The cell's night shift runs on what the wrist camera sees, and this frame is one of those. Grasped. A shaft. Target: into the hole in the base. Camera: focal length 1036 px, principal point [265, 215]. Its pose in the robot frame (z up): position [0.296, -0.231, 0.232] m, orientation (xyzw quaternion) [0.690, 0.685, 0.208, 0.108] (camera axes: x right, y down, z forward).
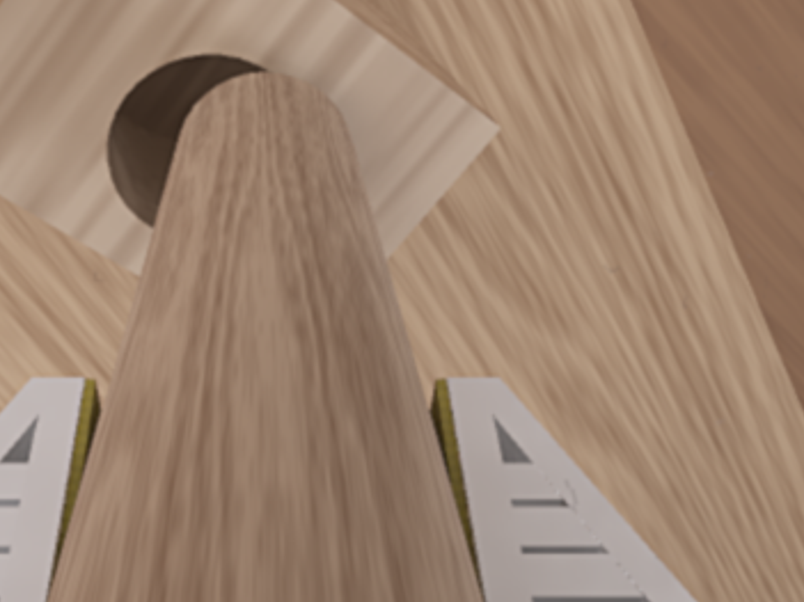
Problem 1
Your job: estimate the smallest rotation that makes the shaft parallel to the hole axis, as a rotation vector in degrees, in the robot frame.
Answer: [-8, 6, 0]
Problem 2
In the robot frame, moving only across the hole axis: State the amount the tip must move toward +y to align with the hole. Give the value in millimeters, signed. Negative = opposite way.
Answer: -9.1
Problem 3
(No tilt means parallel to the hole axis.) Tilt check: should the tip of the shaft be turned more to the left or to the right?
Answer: left
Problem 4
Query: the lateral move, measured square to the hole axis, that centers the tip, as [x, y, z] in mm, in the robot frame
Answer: [0.2, -9.1, 0.0]
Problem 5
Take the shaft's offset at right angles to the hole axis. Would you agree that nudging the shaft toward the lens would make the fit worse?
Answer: No
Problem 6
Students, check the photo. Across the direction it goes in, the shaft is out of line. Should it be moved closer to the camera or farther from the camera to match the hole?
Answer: Closer
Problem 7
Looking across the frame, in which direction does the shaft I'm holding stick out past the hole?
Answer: To the right.
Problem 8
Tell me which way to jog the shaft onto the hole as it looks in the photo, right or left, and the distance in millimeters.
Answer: Left, 8.8 millimeters
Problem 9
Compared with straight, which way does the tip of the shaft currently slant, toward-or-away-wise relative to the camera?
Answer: Away from the camera
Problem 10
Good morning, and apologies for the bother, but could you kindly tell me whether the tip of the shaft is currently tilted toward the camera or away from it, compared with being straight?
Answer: Away
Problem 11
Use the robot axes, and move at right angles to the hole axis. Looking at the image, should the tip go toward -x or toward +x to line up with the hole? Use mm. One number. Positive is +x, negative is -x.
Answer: 0.2
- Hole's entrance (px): [209, 151]
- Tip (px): [265, 159]
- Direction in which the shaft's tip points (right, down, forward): [0.00, -0.35, 0.94]
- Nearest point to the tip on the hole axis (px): [211, 162]
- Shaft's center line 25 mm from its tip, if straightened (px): [289, 225]
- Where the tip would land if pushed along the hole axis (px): [262, 149]
